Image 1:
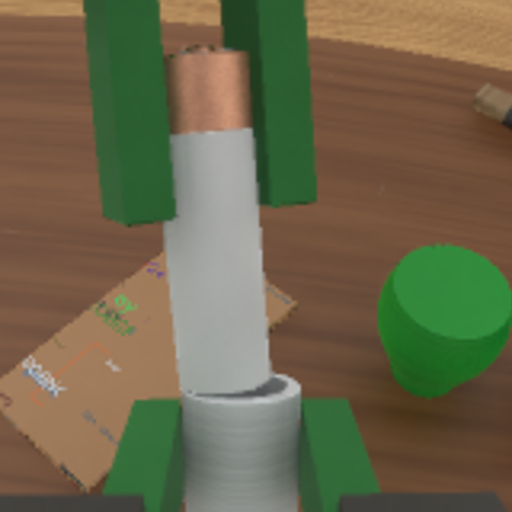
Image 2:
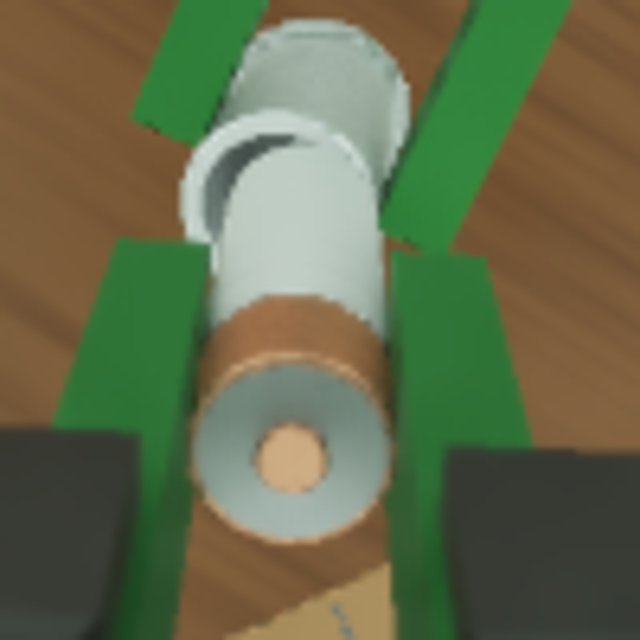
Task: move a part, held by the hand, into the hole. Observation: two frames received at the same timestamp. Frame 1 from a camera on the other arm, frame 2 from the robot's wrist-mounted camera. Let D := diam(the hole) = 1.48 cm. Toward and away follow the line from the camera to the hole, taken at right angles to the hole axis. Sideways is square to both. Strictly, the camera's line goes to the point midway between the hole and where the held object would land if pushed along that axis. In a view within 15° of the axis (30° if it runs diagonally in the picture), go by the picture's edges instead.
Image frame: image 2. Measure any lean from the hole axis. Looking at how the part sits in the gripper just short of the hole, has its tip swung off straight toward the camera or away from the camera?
Its tip has swung 3° away from the camera.
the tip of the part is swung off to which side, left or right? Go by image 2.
left
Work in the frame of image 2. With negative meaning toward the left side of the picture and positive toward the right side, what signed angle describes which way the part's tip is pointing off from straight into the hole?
-5°
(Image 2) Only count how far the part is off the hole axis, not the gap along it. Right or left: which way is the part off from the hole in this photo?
It's off to the right.
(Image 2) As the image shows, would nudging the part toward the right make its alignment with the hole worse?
Yes
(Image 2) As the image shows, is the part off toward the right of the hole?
Yes
